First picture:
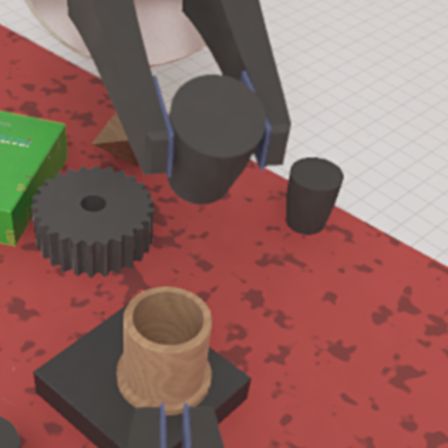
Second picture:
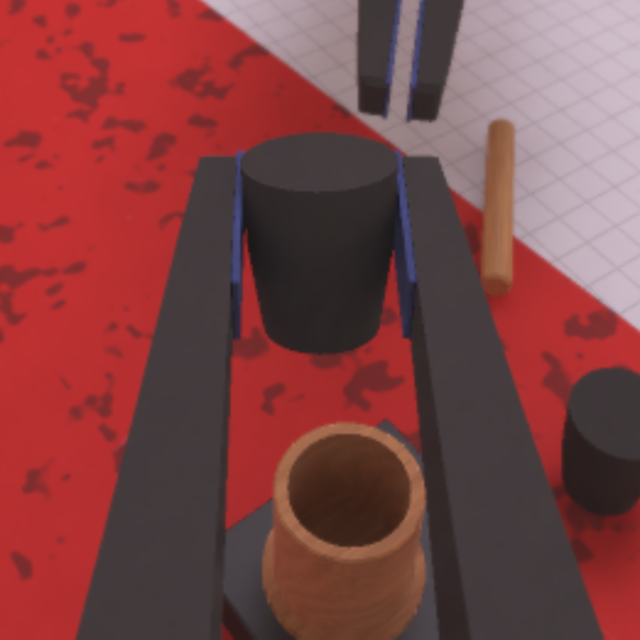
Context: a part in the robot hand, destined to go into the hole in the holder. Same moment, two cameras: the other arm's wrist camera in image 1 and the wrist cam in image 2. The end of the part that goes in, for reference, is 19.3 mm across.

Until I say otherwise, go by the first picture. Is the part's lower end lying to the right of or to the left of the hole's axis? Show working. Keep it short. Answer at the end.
Lower end at [199, 175], hole at [168, 317]
Gap along the axis ≈ 46.0 mm
Pushed straight in, it lands at [185, 307]
Its miss has a component of 16.8 px to the right
Scale that way ≈ 3.54 px/mm
Offset = 16.8 / 3.54 = 4.7 mm
Answer: right
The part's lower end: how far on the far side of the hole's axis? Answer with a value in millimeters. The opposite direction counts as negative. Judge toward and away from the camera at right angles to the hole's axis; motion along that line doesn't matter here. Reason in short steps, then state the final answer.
The first picture: lower end at [199, 175], hole at [168, 317]
The second picture: lower end at [321, 323], hole at [349, 487]
Let g be the gap along the axis, d the offset away from the first picture's camera, and s the offset to the right in the first picture
s ≈ 4.8 mm
In the first picture it looks 34.1 mm out along the axis: 0.67 g + 0.74 d - 0.01 s = 34.1
In the second picture it looks 20.3 mm out along the axis: 0.52 g - 0.85 d + 0.11 s = 20.3
Solving: g = 45.7 mm, d = 4.7 mm
Answer: 4.7
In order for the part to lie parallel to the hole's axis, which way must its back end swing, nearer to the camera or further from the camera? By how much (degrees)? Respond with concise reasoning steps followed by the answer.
If it were straight, the part would be seen about 53° from end-on
It's seen about 33° from end-on
Its back end leans 53 - 33 = 20° nearer to the camera, so its lower end points further from the camera
Answer: 20° further
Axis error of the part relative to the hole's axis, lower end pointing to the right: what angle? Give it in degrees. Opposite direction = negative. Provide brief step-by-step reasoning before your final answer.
Lower end at [199, 175]
20 mm back along its center line: [215, 125]
If it were straight, that would be at [206, 100]
The difference has a component of 10.5 px to the right
At about 4.65 px/mm, that's 10.5 / 4.65 = 2.3 mm
Its back end leans asin(2.3 / 20) = 7° that way, so its lower end points to the left
Answer: -7
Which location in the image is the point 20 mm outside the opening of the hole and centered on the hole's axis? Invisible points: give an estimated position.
[171, 266]
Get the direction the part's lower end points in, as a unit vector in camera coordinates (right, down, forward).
[-0.13, 0.32, 0.94]
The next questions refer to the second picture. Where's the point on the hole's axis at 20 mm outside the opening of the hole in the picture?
[354, 415]
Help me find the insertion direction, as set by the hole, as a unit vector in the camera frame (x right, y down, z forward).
[-0.02, 0.79, 0.62]
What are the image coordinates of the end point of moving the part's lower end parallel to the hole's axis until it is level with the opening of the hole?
[314, 507]
